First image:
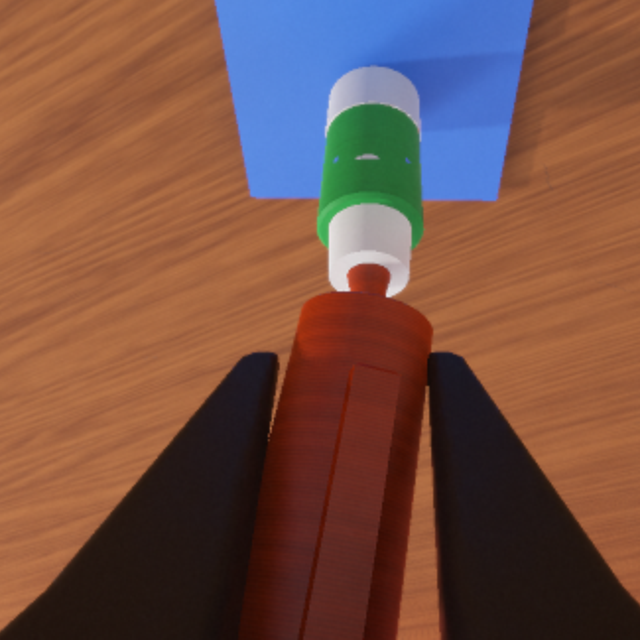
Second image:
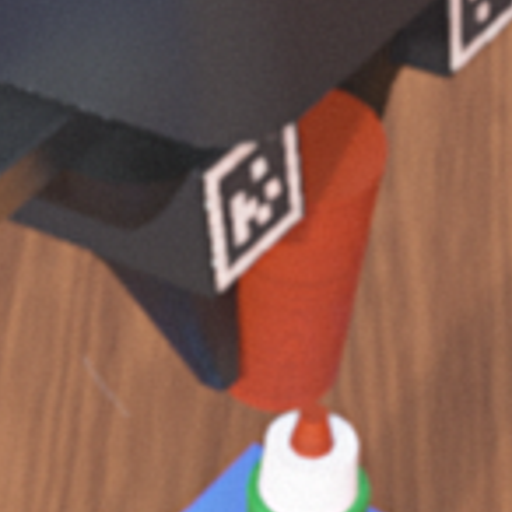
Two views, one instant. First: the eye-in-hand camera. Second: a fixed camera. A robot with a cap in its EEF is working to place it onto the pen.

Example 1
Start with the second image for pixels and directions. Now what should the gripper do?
Tilt the cap's rear end 4° left and 12° away from the camera, pivoting on its leading end. Shift the cap 5.4 mm right and 3.6 mm towards the camera. Then guide it straight on.
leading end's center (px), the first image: [367, 321]
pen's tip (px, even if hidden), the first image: [367, 309]
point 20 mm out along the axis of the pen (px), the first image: [363, 453]
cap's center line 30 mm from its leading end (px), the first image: [315, 604]
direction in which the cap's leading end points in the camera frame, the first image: [0.14, -0.79, 0.60]
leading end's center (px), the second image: [276, 357]
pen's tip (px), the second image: [314, 413]
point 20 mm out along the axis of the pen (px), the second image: [322, 303]
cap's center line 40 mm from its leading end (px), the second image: [308, 173]
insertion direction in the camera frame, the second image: [0.05, 0.69, 0.72]
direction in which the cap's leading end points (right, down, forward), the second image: [0.02, 0.52, 0.85]
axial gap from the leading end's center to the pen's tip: 6.2 mm
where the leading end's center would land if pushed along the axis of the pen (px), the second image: [273, 390]
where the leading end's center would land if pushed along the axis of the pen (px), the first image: [368, 281]
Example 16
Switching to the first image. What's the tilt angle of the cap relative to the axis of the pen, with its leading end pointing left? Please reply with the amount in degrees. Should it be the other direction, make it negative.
-8
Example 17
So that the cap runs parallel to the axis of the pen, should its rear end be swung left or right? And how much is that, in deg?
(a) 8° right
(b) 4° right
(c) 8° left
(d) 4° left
a
